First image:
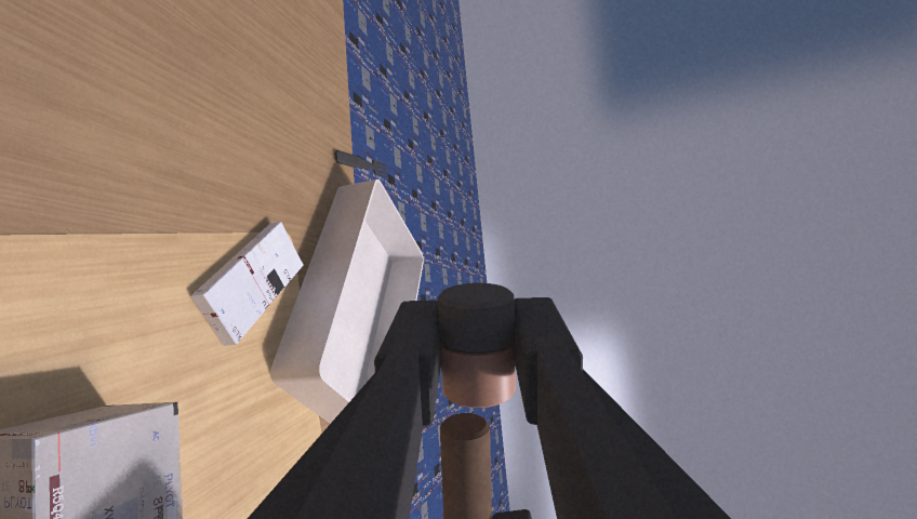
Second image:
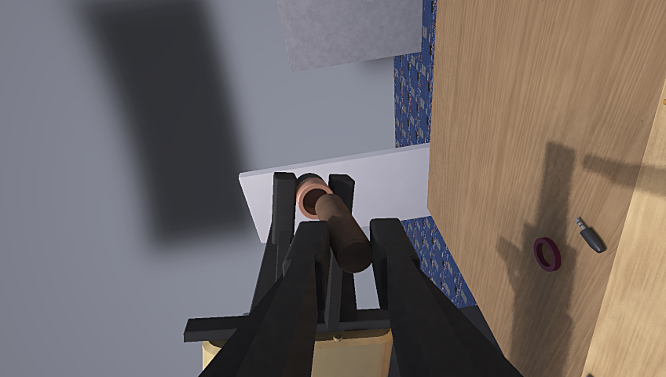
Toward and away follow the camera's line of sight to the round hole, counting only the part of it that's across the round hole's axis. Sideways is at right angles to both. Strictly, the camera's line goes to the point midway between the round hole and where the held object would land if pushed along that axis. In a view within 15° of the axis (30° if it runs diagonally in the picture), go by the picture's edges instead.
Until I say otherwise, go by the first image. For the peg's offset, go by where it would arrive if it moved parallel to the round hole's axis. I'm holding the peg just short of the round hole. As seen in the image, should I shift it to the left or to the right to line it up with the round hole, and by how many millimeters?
To the right, 4 mm
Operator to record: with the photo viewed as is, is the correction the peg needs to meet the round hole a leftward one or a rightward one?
Rightward
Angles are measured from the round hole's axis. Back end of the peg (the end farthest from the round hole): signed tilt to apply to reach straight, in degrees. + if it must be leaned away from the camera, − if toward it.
3.5°
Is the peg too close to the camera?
No.
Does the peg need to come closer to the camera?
Yes.
